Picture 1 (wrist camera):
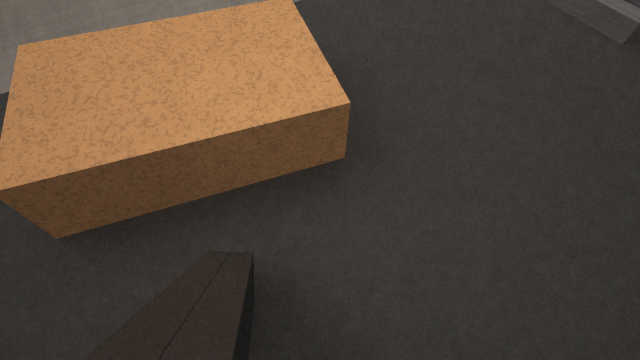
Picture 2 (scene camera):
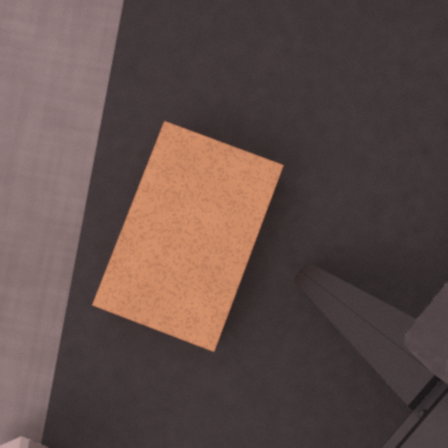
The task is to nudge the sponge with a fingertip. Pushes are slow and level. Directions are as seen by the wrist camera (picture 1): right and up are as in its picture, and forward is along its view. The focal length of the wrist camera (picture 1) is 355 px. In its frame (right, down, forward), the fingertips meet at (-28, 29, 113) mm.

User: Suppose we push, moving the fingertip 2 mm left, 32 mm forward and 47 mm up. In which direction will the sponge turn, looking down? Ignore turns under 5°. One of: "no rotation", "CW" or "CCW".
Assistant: CCW

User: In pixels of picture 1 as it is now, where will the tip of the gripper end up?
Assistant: (247, 135)

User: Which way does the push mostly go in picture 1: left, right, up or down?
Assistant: up

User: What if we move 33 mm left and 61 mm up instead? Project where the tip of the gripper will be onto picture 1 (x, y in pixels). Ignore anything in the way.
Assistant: (128, 78)

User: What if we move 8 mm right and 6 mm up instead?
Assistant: (257, 254)
